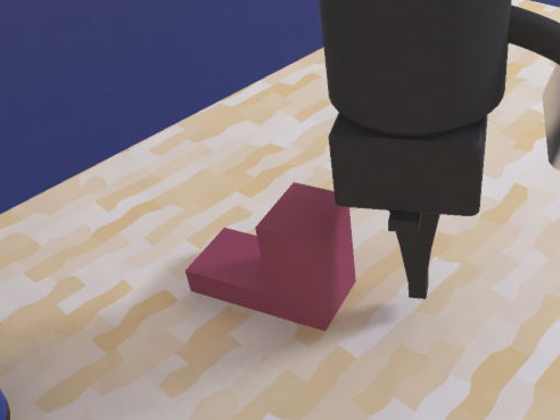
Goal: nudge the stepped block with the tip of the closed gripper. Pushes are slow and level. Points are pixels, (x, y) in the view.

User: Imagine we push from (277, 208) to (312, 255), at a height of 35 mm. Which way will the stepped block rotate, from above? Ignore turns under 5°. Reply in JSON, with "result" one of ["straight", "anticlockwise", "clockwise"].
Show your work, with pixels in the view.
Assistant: In the view, it goes mostly down.
The center of mass is at (289, 260). Projected to the push's height, it's at (287, 244).
The push's line passes right of the center of mass.
Pushing down, right of the center of mass, turns it clockwise.
Answer: {"result": "clockwise"}
